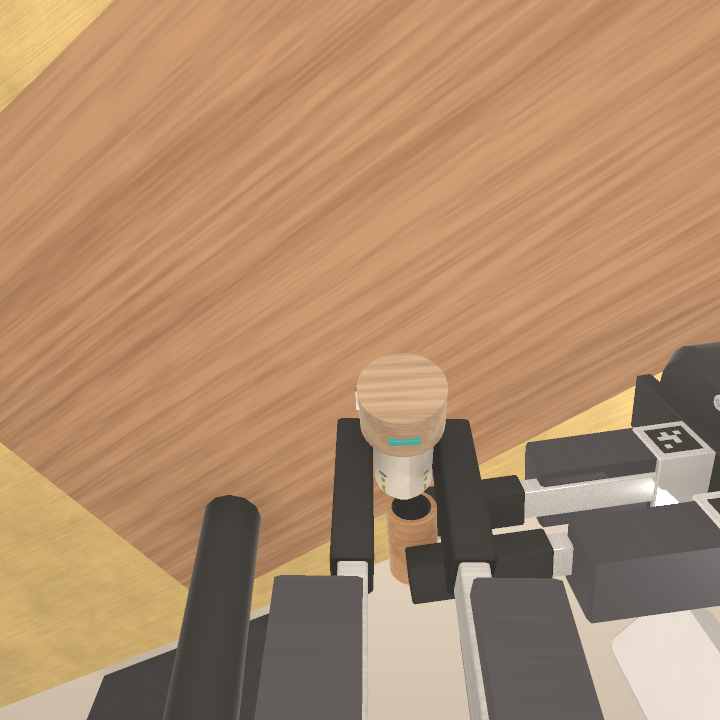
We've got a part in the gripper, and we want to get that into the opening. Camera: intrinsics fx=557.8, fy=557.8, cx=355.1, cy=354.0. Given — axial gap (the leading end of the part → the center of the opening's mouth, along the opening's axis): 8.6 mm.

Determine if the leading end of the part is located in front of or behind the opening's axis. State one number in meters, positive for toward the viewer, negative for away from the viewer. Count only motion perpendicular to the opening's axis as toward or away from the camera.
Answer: +0.001
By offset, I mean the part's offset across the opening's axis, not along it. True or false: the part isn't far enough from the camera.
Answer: True
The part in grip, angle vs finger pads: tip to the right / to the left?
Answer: right
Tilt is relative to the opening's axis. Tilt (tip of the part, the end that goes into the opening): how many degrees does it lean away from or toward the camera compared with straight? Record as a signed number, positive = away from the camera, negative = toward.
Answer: 20°
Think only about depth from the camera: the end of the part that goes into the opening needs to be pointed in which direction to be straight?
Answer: Toward the camera
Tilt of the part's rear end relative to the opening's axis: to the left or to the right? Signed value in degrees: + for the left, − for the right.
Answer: -1
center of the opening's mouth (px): (411, 505)
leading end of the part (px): (403, 484)
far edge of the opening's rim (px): (410, 492)
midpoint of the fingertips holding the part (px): (402, 437)
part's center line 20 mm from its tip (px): (402, 443)
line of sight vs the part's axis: 30°
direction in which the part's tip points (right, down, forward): [0.07, 0.68, 0.73]
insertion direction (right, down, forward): [0.08, 0.89, 0.45]
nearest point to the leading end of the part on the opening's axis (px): (410, 482)
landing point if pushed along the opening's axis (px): (404, 508)
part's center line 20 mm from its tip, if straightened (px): (400, 423)
